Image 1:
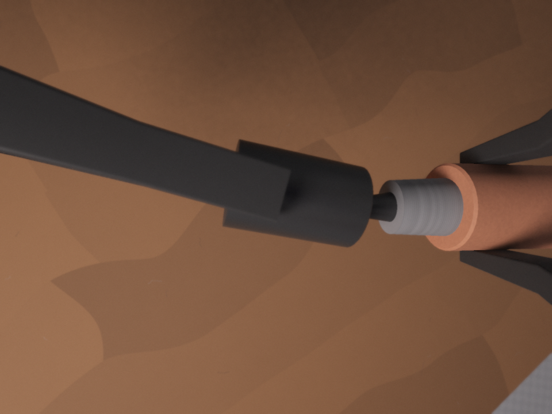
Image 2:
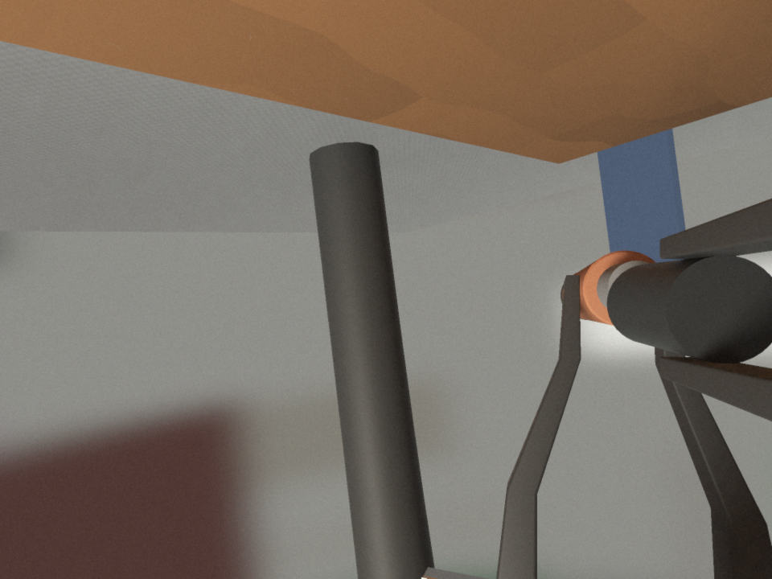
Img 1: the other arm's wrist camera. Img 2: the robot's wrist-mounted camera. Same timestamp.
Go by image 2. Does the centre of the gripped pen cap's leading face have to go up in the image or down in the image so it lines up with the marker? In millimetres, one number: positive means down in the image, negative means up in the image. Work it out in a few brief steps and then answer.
Leading end at (648, 303), marker at (646, 284)
Gap along the axis ≈ 1.8 mm
Pushed straight on, it lands at (646, 303)
Its miss has a component of 19.0 px down in the image
Scale that way ≈ 4.1 px/mm
Offset = 19.0 / 4.1 = 4.6 mm
Final answer: -4.6
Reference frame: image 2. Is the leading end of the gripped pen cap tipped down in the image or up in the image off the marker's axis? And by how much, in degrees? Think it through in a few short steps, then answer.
Leading end at (648, 303)
20 mm back along its center line: (695, 307)
If it were straight, that would be at (674, 303)
The difference has a component of 4.2 px down in the image
At about 5.09 px/mm, that's 4.2 / 5.09 = 0.8 mm
Its back end leans asin(0.8 / 20) = 2° that way, so its leading end points up in the image
Final answer: 2° up
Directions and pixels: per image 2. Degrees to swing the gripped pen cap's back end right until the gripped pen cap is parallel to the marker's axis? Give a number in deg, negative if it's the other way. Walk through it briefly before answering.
Leading end at (648, 303)
20 mm back along its center line: (695, 307)
If it were straight, that would be at (674, 303)
The difference has a component of 21.0 px right
At about 5.85 px/mm, that's 21.0 / 5.85 = 3.6 mm
Its back end leans asin(3.6 / 20) = 10° that way, so its leading end points left
Final answer: -10
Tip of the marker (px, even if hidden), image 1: (352, 206)
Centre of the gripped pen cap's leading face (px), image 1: (352, 207)
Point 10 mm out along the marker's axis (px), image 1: (313, 206)
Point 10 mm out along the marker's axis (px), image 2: (658, 282)
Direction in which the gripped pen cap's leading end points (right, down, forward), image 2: [0.12, 0.00, 0.99]
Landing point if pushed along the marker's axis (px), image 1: (360, 207)
